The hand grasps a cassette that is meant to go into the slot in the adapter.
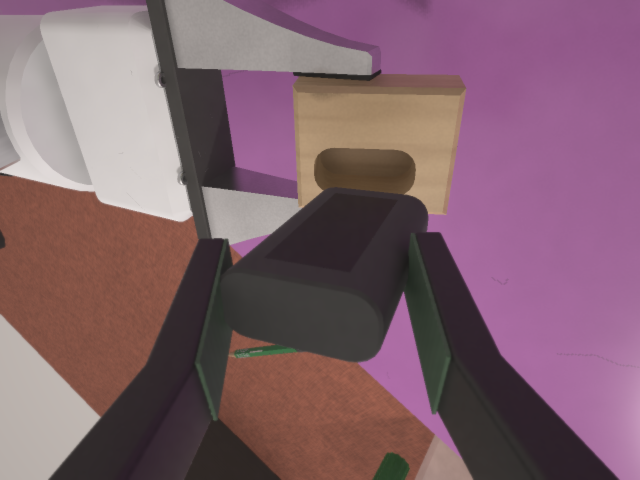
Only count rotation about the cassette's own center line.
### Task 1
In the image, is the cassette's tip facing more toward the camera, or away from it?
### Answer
Away
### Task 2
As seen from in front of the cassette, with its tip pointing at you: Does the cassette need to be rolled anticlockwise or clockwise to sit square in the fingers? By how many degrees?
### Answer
Clockwise, 1.5°
